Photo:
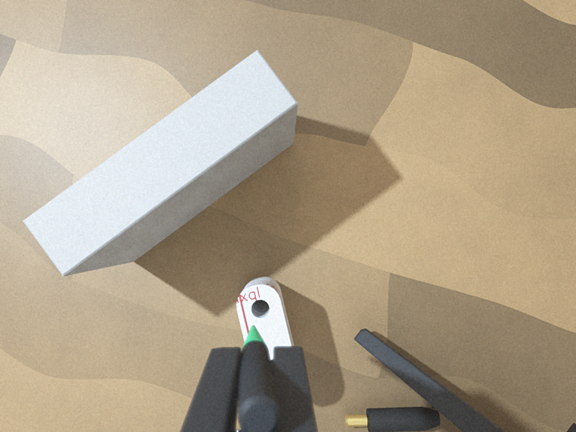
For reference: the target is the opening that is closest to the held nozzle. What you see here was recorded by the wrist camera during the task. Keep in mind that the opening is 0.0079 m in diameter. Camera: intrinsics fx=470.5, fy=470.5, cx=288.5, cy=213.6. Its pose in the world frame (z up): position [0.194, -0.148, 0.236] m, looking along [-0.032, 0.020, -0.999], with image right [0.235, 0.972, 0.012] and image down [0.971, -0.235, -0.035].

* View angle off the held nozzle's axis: 12 degrees
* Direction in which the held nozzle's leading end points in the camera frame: [-0.09, 0.03, 1.00]
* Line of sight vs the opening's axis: 10 degrees
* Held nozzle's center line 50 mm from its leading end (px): (256, 371)
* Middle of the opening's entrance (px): (260, 308)
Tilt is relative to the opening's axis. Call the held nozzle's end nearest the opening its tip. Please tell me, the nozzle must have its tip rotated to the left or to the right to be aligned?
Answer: To the right.
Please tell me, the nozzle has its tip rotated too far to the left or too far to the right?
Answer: Too far to the left.
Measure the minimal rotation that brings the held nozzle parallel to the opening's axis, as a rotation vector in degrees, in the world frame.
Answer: [4, -1, 0]
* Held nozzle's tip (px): (253, 327)
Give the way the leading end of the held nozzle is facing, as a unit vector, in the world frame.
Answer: [-0.02, -0.07, -1.00]
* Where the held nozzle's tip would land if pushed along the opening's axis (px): (259, 307)
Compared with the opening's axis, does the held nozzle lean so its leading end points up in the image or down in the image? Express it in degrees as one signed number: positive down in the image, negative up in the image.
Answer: 0
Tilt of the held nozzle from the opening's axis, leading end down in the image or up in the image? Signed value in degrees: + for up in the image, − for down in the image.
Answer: 0
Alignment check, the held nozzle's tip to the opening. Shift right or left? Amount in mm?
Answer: Right, 0.4 mm
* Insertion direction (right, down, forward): [-0.01, 0.04, 1.00]
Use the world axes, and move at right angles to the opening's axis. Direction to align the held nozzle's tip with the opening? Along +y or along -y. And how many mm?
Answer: +y, 0.3 mm
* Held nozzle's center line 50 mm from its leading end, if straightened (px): (239, 371)
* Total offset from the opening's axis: 0.6 mm
